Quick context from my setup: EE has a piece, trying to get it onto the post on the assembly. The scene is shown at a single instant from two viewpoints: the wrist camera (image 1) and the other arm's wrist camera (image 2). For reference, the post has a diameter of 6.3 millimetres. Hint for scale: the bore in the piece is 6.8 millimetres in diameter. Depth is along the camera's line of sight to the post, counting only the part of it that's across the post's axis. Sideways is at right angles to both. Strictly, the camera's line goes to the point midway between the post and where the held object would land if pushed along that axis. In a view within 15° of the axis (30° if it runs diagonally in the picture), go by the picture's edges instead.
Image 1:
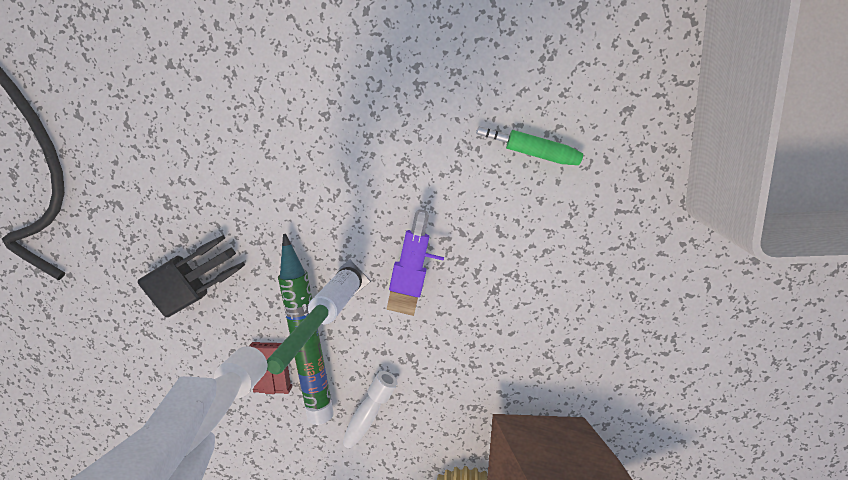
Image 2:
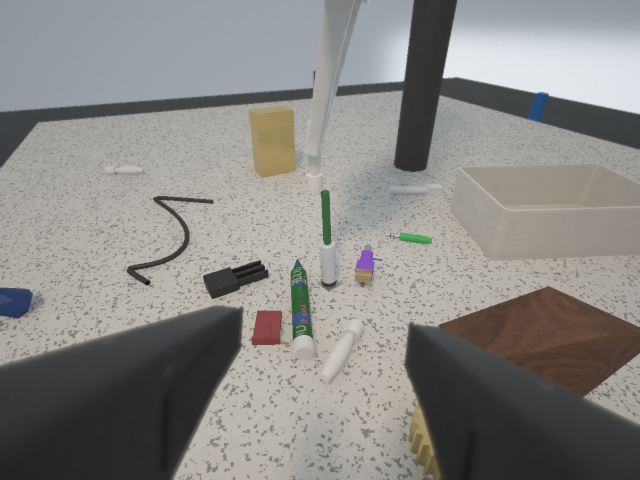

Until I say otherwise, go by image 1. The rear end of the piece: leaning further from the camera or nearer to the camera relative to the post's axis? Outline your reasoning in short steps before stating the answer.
If it were straight, the piece would be seen about 40° from end-on
It's seen about 38° from end-on
Its rear end leans 40 - 38 = 2° nearer to the camera, so its leading end points further from the camera
So: nearer
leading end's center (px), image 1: (250, 362)
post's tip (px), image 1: (273, 367)
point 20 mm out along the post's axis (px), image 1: (241, 403)
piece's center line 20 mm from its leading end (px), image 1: (216, 396)
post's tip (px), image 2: (325, 190)
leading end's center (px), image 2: (315, 189)
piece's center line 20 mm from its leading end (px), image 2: (314, 162)
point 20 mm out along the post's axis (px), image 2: (324, 164)
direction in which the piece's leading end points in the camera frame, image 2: [0.02, 0.89, 0.45]
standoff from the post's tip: 0.9 mm
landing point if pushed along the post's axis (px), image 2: (315, 190)
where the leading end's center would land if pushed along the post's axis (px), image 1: (251, 361)
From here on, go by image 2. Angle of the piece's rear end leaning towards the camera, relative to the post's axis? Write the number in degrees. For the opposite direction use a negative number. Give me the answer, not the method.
-2
